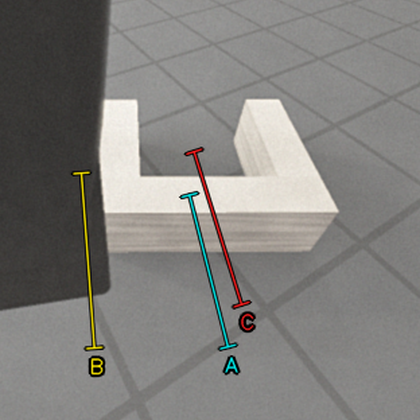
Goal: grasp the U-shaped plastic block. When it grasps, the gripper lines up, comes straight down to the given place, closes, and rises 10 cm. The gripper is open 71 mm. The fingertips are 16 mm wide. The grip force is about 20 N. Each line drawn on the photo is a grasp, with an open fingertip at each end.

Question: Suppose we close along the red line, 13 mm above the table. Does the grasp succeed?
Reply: Yes
